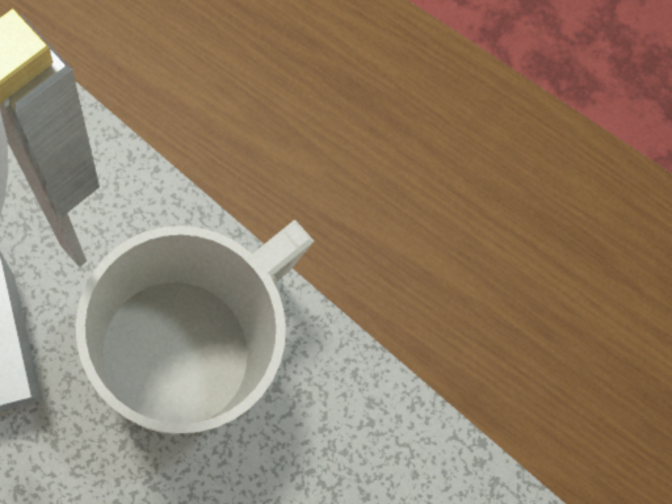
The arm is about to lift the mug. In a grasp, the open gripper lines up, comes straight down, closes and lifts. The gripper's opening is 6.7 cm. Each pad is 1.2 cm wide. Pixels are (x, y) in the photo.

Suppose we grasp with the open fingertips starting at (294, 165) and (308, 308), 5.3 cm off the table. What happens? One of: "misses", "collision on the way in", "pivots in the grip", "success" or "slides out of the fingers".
slides out of the fingers
